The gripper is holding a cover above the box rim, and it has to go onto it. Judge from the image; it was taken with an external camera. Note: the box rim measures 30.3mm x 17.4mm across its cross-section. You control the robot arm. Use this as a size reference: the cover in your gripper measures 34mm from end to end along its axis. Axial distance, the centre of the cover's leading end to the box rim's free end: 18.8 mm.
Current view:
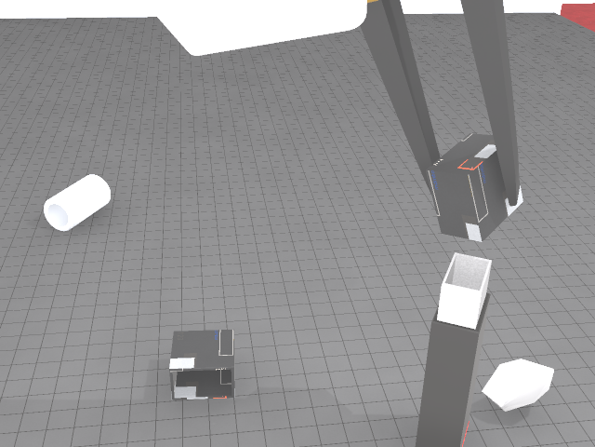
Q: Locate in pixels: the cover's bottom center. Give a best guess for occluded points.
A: (482, 218)
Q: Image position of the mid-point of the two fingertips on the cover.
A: (479, 202)
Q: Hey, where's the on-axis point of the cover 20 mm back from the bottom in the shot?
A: (474, 180)
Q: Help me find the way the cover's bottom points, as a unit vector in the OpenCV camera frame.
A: [0.30, 0.84, 0.46]
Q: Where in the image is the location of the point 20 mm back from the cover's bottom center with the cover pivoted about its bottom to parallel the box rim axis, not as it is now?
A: (488, 178)
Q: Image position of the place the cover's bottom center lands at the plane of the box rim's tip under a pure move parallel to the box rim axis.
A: (476, 253)
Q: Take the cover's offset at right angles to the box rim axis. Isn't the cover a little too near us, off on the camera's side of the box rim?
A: No
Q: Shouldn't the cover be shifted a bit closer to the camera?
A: Yes
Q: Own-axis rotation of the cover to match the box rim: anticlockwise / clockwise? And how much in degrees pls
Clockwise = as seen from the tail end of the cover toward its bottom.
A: 24 deg anticlockwise
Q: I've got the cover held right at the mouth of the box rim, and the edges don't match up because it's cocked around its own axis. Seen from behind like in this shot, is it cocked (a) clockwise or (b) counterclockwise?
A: a
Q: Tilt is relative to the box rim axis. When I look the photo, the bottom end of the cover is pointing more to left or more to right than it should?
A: right
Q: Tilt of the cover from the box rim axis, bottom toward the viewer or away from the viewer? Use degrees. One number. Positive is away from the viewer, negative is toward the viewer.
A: 6
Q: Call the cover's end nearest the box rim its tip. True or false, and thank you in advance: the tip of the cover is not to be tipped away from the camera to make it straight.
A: True
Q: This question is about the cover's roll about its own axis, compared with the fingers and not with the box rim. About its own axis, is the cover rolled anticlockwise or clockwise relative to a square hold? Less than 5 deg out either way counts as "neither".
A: clockwise
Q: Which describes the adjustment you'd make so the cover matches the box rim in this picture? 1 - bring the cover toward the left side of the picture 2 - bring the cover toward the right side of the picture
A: 1
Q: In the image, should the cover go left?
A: Yes
